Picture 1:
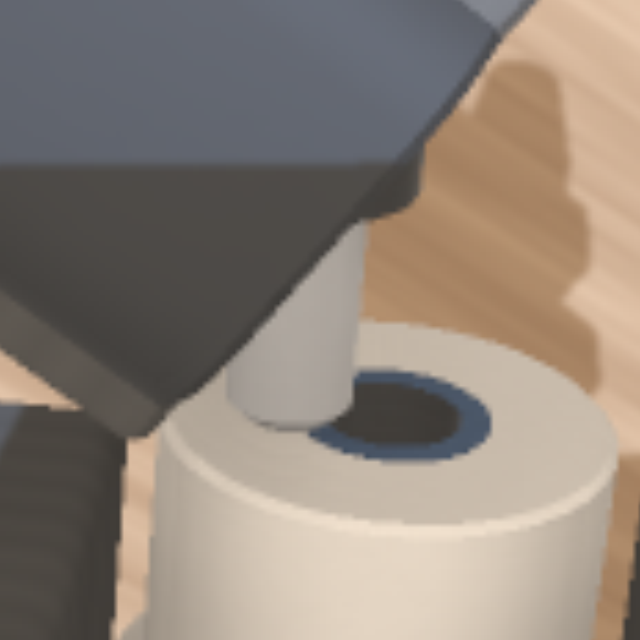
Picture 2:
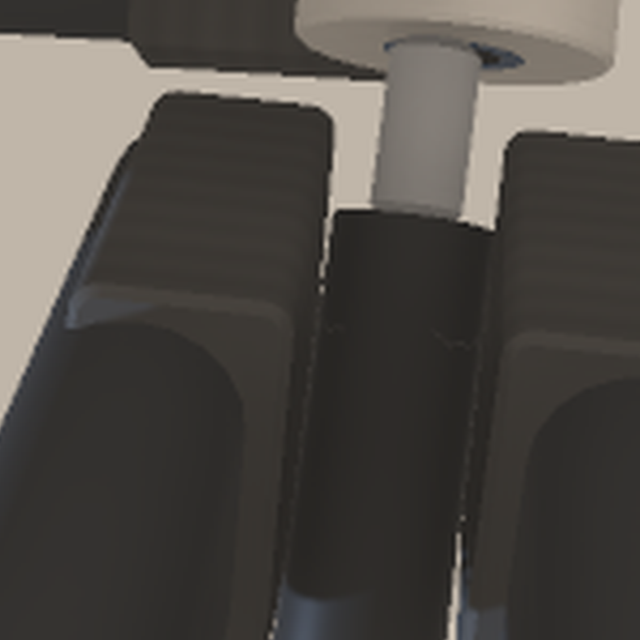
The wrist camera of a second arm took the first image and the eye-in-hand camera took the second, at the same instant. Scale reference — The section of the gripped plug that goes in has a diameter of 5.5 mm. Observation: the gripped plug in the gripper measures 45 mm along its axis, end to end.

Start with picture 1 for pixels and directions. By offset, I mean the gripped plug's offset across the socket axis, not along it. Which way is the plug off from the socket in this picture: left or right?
left

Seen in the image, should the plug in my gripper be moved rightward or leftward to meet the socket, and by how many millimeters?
Rightward, 4 mm

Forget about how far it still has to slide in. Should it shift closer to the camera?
No

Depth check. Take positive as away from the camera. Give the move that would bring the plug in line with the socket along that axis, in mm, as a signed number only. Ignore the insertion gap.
+1

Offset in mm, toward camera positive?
1 mm
